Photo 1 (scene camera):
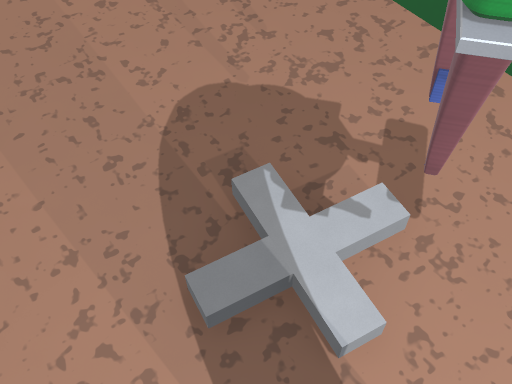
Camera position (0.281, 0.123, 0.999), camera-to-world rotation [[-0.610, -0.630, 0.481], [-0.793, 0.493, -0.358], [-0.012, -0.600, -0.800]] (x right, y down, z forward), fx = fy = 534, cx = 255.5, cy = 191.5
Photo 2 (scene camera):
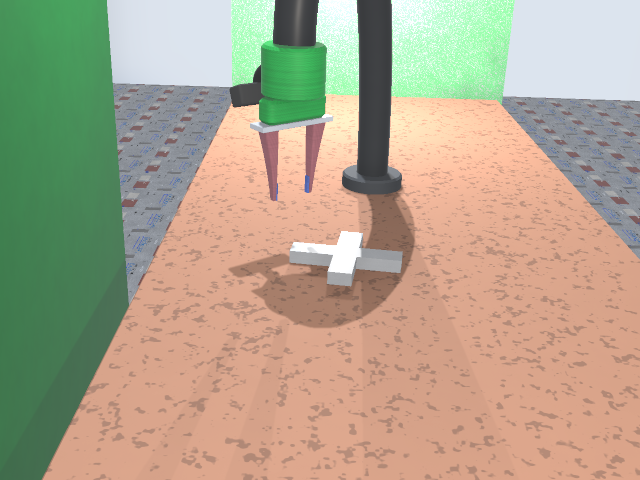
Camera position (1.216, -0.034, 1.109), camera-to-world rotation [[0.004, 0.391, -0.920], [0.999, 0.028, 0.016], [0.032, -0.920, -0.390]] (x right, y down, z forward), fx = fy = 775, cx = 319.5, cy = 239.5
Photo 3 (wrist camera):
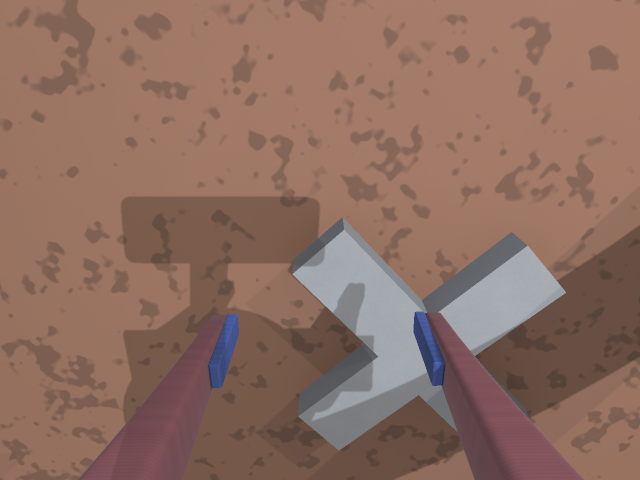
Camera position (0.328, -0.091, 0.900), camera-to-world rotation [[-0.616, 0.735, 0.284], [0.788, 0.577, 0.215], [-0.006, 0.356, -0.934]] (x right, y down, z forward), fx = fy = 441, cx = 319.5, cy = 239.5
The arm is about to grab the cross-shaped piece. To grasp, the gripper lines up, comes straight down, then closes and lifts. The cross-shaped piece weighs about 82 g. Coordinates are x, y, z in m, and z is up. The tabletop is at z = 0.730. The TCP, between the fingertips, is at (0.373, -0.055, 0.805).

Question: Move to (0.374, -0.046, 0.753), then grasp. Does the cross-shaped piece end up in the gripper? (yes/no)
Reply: no
